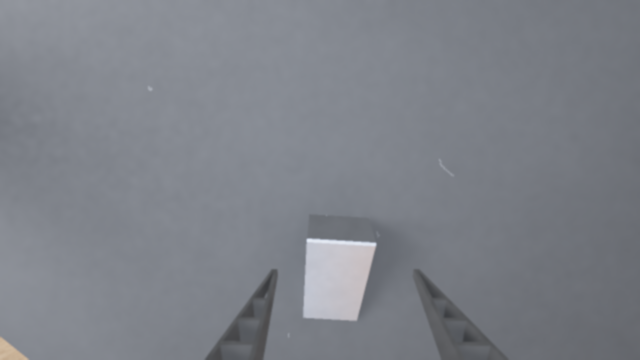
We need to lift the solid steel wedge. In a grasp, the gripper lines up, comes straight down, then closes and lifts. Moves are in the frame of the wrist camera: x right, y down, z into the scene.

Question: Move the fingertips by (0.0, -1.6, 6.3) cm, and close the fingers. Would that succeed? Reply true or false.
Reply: false

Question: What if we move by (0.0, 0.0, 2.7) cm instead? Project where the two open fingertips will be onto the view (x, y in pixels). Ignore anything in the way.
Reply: (283, 259) and (399, 259)

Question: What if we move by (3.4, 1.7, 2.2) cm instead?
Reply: (346, 292) and (465, 292)

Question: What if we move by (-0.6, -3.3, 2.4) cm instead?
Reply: (271, 199) and (388, 199)

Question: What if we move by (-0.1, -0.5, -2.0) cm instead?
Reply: (268, 275) and (423, 275)
